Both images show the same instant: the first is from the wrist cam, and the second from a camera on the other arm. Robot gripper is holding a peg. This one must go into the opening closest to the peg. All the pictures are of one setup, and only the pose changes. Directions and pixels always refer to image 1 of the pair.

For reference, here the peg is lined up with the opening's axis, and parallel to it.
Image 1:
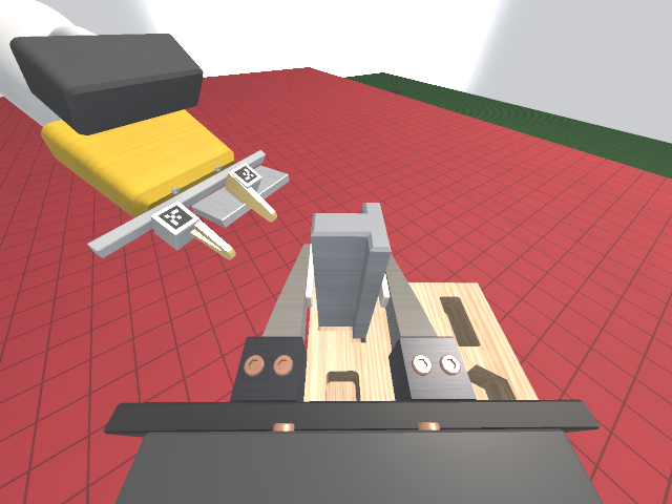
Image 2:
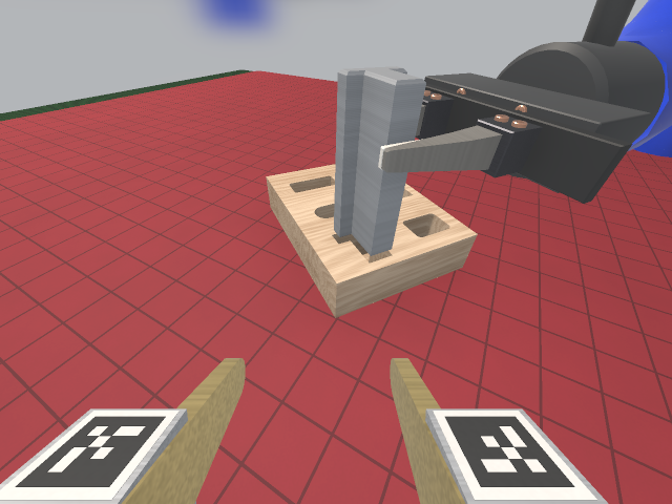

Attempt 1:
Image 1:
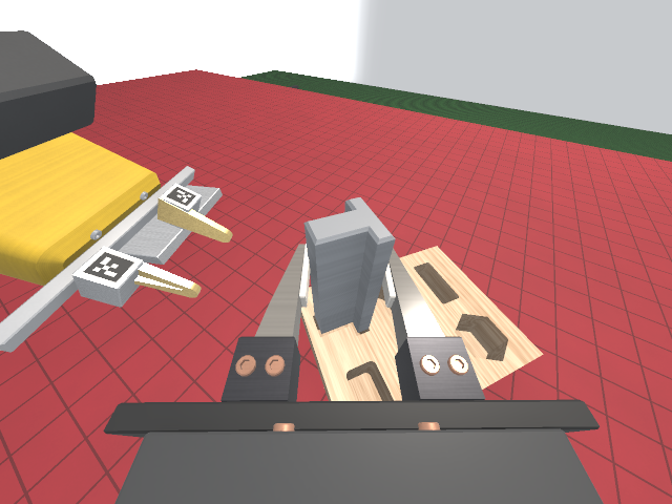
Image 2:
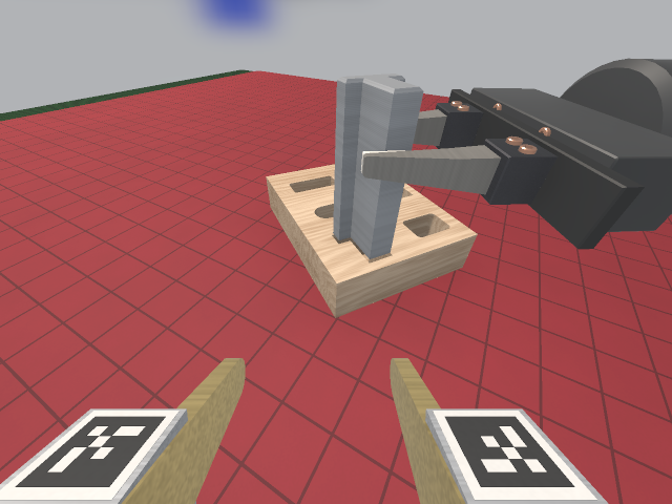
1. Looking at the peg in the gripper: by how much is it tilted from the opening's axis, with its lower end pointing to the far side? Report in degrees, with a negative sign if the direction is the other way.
0
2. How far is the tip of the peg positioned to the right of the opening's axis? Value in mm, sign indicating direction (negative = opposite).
0
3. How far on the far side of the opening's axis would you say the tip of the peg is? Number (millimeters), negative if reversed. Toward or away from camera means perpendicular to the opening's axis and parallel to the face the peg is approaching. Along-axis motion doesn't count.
0

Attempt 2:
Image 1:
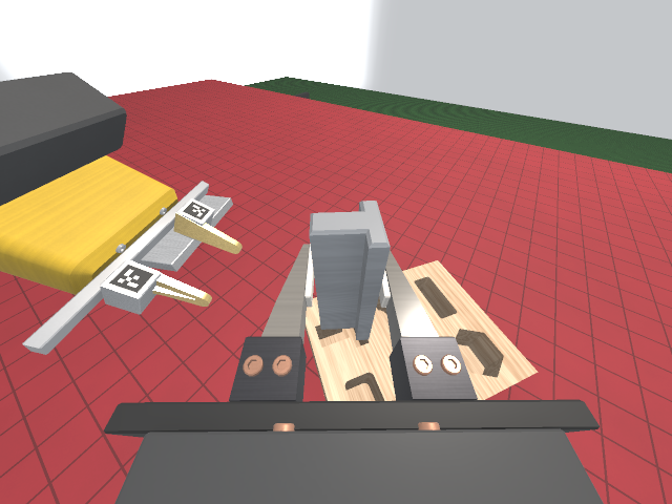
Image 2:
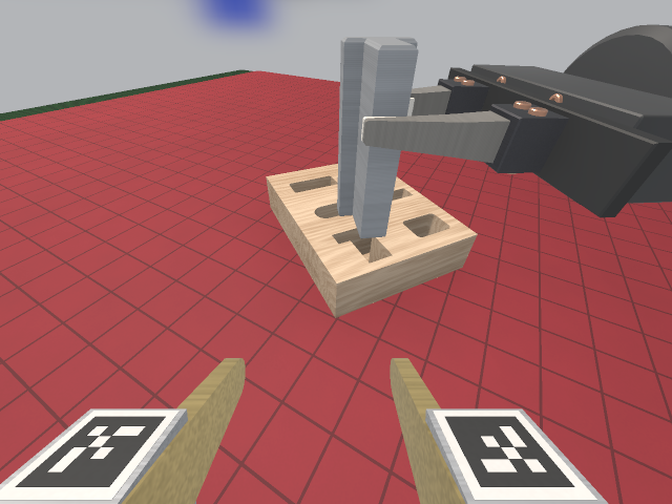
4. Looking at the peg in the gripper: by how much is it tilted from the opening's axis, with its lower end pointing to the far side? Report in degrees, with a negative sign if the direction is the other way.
-1
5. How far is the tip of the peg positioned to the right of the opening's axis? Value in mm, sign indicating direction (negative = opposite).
2
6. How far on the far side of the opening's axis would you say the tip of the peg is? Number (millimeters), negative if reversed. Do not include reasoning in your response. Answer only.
1

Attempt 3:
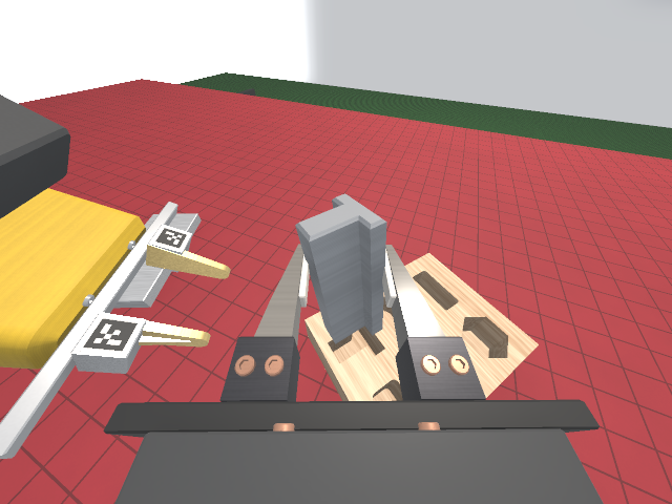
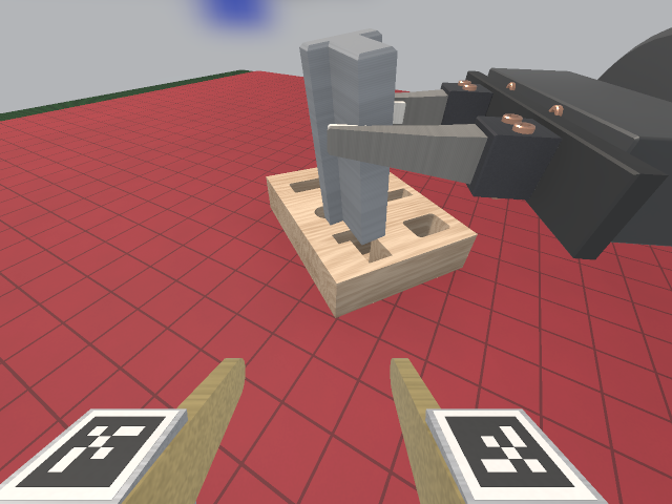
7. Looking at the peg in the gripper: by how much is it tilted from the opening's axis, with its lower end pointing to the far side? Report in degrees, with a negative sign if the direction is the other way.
-4
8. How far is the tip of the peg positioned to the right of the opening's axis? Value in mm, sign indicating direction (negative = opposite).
-3
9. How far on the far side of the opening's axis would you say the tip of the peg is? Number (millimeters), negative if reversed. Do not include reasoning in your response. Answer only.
4

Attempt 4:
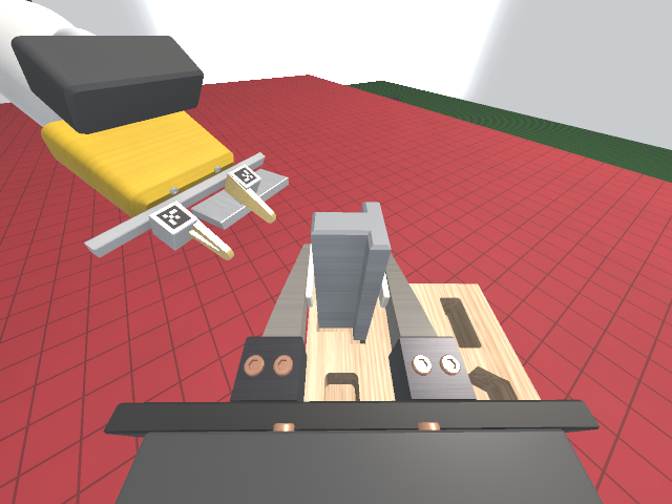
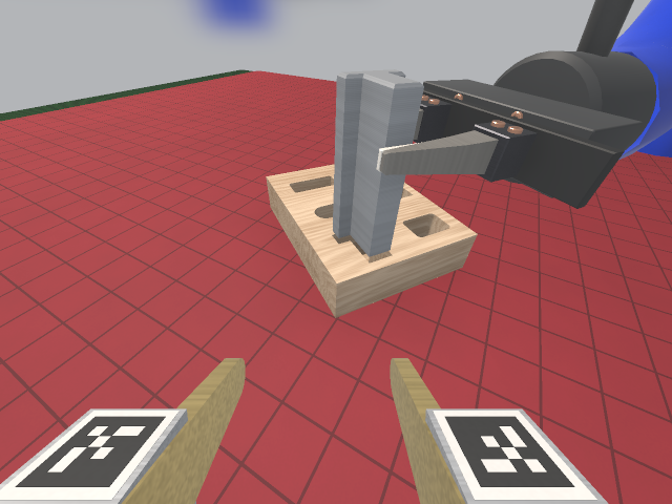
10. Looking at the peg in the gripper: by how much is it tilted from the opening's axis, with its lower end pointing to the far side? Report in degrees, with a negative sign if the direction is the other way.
0
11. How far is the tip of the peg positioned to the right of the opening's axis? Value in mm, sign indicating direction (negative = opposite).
1
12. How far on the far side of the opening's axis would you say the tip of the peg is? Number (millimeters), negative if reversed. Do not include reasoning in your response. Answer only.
0
